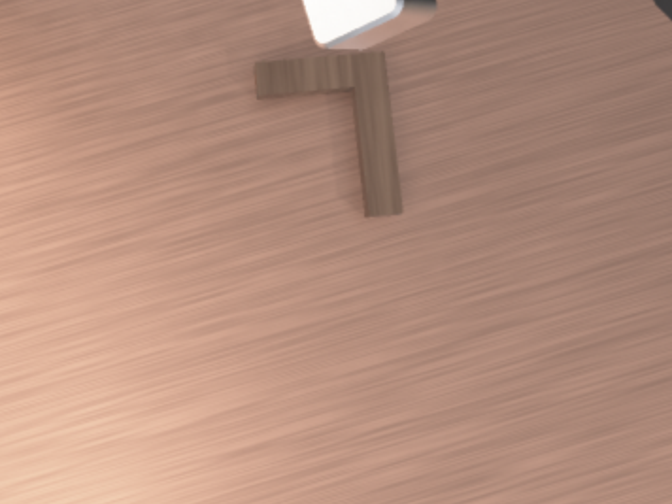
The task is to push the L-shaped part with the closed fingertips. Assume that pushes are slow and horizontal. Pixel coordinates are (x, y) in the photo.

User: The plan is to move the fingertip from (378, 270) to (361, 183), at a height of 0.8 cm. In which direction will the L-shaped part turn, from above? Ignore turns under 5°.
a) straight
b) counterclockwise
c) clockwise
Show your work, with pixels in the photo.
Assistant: In the photo, it goes mostly up.
The center of mass is at (348, 113).
The push's line passes through the center of mass.
Pushing up, through the center of mass, slides it with almost no turn.
Answer: a
